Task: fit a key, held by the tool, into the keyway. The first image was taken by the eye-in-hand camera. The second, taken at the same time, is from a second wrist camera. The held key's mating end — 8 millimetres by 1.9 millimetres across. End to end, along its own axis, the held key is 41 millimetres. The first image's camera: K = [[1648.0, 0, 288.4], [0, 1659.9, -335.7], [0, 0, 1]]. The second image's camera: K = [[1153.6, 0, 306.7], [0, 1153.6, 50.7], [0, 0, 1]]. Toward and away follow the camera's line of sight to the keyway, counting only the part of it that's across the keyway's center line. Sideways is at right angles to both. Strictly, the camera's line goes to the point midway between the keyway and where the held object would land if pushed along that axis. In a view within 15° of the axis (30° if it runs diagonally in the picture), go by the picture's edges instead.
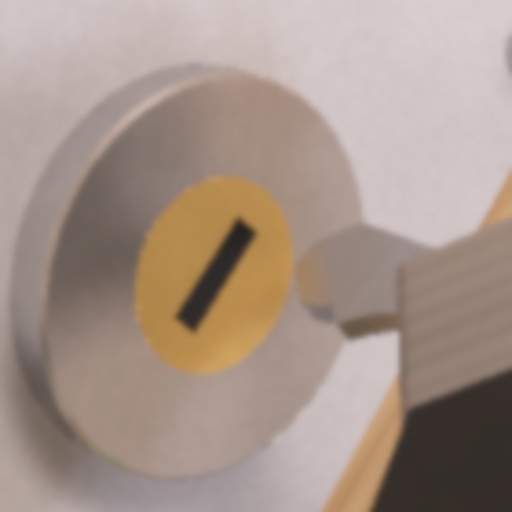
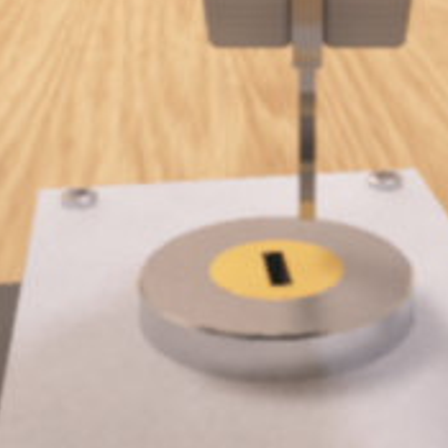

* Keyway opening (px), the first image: (216, 274)
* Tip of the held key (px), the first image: (310, 263)
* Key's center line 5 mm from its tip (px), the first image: (352, 280)
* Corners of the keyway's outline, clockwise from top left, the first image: (238, 215), (257, 233), (194, 334), (173, 317)
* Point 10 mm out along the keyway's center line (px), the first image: (297, 310)
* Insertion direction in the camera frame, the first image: [-0.59, 0.05, 0.80]
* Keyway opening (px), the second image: (276, 268)
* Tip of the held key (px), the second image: (307, 216)
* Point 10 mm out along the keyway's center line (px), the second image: (276, 179)
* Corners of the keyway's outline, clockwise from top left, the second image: (260, 252), (282, 251), (293, 285), (270, 287)
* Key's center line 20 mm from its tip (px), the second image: (307, 37)
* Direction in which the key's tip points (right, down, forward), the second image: [0.00, 0.97, 0.26]
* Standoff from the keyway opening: 3.8 mm
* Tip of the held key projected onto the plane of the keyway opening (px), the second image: (307, 248)
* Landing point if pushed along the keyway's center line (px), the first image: (280, 251)
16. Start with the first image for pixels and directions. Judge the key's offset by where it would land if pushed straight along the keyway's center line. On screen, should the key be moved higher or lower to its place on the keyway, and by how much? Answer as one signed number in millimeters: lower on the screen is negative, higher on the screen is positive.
-3.3 mm
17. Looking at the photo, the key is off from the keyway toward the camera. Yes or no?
No
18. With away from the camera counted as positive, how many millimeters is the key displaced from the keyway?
4.9 mm
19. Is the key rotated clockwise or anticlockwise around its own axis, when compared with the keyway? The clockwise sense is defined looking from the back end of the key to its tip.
Clockwise
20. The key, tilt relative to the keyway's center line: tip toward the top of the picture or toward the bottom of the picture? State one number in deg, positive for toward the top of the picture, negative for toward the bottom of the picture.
0
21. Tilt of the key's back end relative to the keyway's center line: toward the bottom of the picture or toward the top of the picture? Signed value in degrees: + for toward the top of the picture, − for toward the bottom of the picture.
0
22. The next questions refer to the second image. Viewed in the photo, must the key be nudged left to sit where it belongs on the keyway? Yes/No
Yes
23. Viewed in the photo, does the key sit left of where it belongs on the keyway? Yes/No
No
